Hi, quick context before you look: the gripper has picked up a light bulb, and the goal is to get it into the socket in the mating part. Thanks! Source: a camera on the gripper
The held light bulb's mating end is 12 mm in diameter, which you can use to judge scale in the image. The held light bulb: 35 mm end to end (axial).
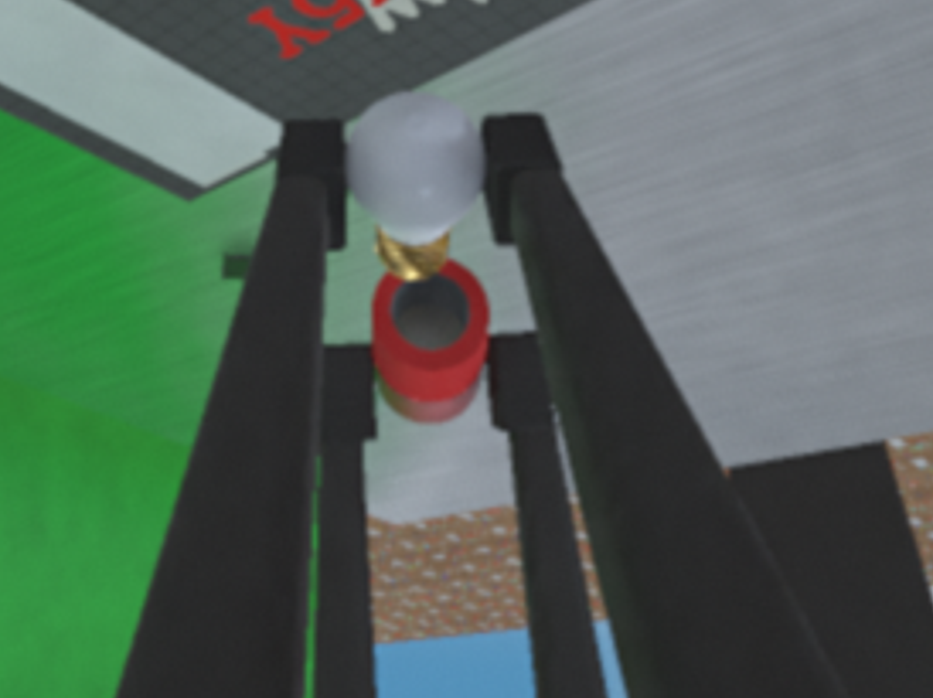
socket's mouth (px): (430, 309)
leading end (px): (412, 246)
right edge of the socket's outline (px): (470, 312)
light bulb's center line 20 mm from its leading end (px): (414, 180)
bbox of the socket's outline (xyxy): [390, 272, 470, 349]
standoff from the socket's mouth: 9.4 mm
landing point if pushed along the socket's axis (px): (411, 274)
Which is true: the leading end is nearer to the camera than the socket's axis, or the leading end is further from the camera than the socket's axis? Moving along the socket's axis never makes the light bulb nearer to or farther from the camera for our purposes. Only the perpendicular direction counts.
further
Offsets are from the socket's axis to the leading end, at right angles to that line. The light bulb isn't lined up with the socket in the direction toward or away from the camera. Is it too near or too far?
Too far
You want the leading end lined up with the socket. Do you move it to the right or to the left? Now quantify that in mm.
3.3 mm right
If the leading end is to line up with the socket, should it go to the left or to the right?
right
